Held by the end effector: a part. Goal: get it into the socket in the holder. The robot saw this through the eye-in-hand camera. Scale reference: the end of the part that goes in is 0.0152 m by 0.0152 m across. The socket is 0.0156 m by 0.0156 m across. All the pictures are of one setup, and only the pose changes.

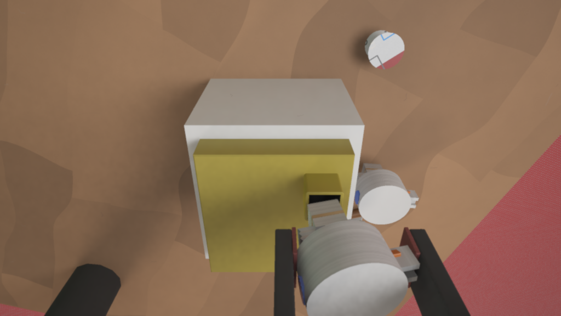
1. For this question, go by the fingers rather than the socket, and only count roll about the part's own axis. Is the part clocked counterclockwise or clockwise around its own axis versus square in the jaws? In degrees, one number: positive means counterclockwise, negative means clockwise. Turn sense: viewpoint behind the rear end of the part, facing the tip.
5
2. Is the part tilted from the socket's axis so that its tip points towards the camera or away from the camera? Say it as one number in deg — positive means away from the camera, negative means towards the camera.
-2
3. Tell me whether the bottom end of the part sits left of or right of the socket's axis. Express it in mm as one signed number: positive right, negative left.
-1.1
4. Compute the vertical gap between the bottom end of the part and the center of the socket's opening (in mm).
2.0 mm

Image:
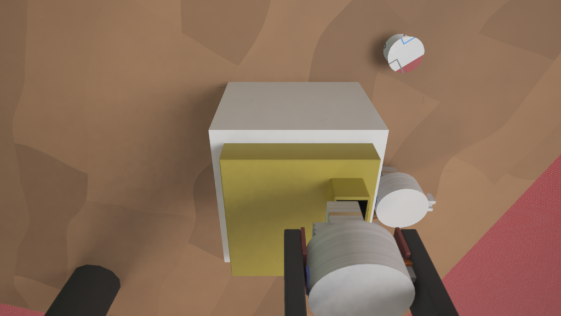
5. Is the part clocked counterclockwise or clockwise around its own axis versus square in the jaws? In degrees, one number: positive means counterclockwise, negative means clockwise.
0
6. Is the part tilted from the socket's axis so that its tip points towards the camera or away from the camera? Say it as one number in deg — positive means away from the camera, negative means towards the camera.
0
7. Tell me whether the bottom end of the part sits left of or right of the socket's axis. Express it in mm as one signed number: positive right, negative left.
-4.8
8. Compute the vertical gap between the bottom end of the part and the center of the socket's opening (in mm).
0.5 mm

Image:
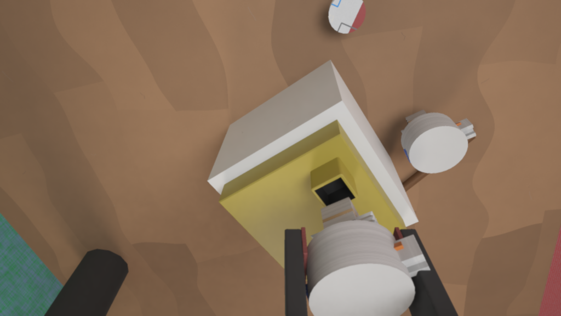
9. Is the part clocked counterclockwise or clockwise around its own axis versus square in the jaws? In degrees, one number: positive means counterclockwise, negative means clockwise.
29
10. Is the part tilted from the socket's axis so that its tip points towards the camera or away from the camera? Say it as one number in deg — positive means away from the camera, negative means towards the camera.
0
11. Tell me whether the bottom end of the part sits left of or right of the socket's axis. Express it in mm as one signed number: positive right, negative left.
1.4
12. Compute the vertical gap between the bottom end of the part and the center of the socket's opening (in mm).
9.2 mm

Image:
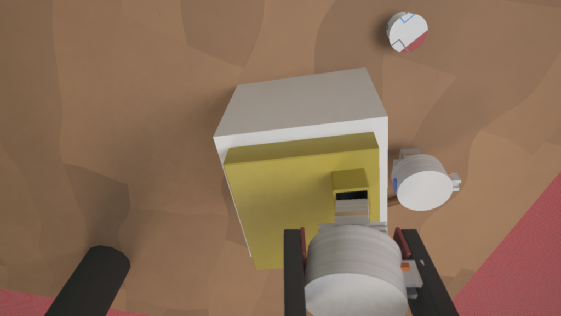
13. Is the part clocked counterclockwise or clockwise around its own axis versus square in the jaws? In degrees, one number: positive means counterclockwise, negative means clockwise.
14
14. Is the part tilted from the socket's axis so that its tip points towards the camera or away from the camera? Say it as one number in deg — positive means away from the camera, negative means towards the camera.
-2
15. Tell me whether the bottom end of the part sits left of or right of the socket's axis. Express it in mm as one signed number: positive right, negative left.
0.0
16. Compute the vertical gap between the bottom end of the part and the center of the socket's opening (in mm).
5.1 mm

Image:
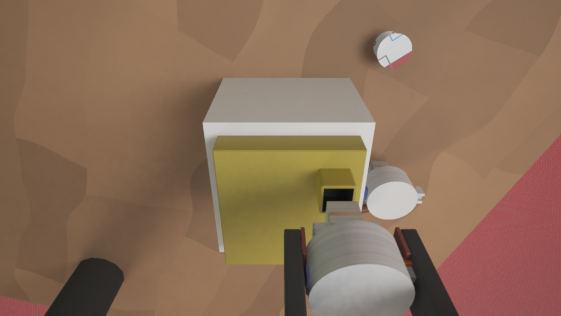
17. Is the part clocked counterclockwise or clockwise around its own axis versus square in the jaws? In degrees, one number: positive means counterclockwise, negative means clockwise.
0
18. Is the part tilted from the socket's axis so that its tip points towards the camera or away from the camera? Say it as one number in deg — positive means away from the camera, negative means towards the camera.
0
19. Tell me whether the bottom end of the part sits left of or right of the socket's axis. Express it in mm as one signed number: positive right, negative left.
0.0
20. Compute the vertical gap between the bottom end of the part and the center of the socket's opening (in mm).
9.9 mm

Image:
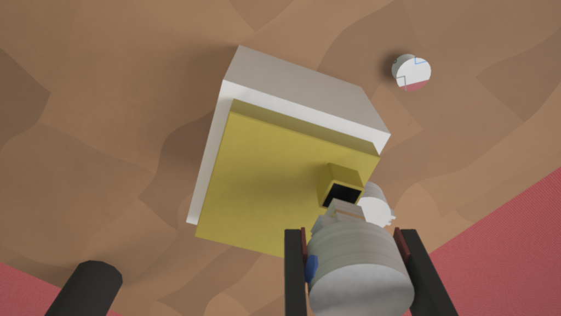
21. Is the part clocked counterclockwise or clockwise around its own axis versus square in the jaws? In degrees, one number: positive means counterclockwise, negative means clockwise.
-20
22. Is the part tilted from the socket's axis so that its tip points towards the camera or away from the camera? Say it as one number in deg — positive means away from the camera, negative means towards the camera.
0
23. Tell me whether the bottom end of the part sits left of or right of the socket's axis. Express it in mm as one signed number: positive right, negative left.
-2.2
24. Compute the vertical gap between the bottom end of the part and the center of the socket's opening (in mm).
6.9 mm
